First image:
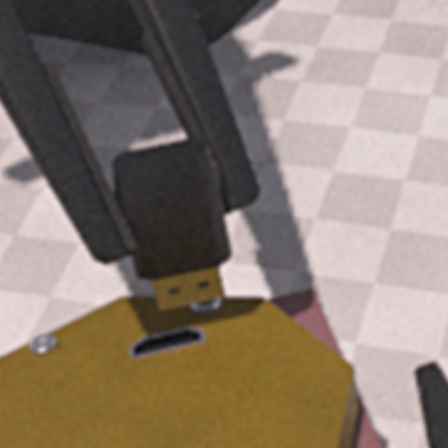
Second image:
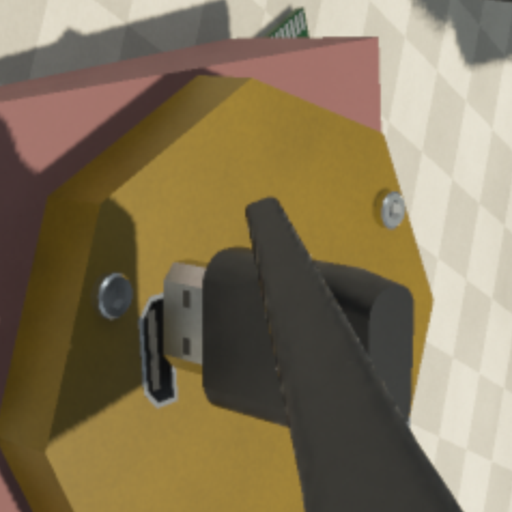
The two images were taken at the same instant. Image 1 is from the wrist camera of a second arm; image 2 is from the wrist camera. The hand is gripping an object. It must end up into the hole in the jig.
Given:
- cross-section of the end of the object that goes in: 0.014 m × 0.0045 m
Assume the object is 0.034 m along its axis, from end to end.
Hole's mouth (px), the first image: (166, 341)
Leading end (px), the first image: (192, 298)
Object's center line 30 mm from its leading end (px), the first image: (162, 172)
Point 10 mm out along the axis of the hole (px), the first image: (157, 302)
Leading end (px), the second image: (174, 314)
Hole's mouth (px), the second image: (157, 351)
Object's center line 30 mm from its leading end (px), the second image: (361, 358)
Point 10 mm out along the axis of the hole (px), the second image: (211, 364)
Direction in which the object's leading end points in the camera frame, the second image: [-0.69, -0.13, 0.71]
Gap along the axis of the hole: 6.9 mm
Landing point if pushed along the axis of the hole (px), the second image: (137, 306)
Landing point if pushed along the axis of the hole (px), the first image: (197, 325)
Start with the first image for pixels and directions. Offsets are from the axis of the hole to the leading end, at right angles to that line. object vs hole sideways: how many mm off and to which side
7.1 mm, right
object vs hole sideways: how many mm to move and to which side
7.1 mm, left
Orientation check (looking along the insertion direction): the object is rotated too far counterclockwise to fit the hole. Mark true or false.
False
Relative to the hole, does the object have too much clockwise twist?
Yes.
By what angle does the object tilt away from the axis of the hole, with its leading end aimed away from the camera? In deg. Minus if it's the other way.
0
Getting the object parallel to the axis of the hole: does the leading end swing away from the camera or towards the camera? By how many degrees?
0°
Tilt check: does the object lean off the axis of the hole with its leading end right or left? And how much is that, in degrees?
Right, 1°
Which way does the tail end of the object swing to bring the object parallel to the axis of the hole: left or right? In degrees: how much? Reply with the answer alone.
Right, 1°
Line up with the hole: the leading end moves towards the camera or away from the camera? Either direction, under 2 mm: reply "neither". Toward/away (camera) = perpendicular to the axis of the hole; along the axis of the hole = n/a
Towards
